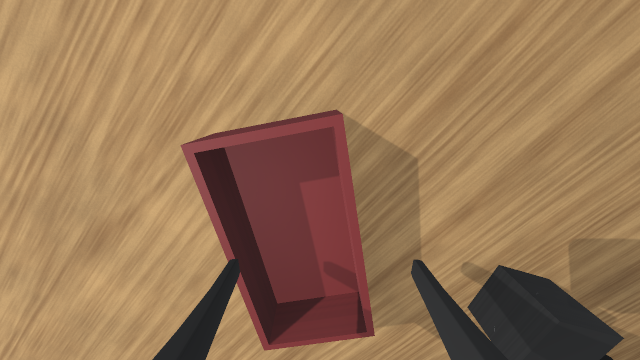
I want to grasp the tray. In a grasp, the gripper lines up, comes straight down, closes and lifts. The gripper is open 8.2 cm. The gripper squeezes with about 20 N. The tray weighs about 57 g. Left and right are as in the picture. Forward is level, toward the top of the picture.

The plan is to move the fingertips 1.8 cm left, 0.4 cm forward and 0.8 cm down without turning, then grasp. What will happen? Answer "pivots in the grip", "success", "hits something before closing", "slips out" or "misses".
success

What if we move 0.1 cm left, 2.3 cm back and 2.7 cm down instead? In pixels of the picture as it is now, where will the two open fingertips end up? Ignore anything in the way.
(257, 264) and (388, 264)

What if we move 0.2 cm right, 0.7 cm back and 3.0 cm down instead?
(259, 240) and (394, 240)
